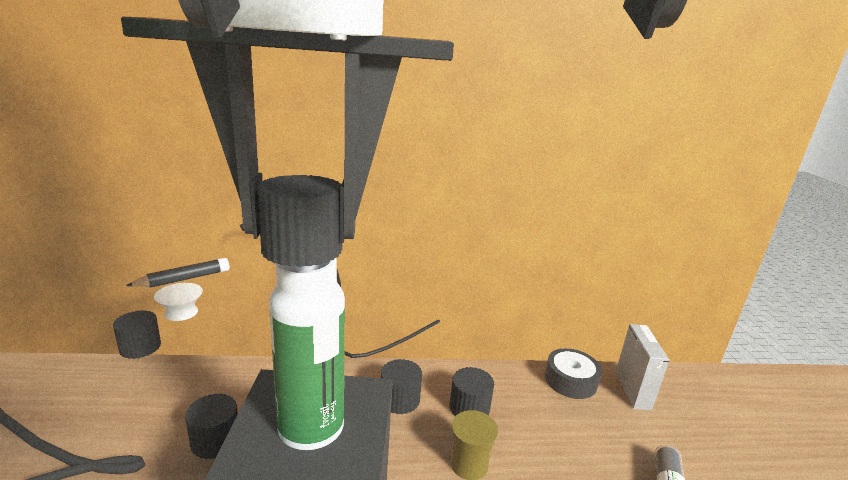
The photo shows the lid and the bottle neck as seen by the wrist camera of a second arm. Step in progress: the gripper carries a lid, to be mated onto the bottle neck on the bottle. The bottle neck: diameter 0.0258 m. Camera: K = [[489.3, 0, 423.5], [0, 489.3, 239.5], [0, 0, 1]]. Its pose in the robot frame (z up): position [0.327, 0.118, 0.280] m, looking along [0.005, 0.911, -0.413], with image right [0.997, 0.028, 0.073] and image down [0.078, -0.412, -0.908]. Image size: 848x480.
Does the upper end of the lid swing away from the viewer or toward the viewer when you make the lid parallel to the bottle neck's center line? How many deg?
3° toward
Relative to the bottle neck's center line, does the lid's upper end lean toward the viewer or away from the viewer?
Away
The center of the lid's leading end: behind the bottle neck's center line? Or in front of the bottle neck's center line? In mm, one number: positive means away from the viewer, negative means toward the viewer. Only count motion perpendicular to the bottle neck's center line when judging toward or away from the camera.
-8.9
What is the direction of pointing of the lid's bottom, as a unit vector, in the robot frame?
[0.00, -0.05, -1.00]
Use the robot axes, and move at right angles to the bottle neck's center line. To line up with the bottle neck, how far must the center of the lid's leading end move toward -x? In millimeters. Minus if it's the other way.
0.8
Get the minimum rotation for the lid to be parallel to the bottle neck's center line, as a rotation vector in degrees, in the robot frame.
[3, 0, 0]
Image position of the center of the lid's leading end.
[302, 249]
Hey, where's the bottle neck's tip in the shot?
[306, 259]
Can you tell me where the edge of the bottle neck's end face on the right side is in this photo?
[335, 258]
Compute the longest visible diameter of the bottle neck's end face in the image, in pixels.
58
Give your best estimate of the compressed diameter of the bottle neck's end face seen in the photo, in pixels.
26
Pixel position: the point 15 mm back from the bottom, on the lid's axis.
[301, 215]
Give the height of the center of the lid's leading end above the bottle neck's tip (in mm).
9.0
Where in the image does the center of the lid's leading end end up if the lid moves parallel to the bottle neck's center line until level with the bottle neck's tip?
[303, 269]
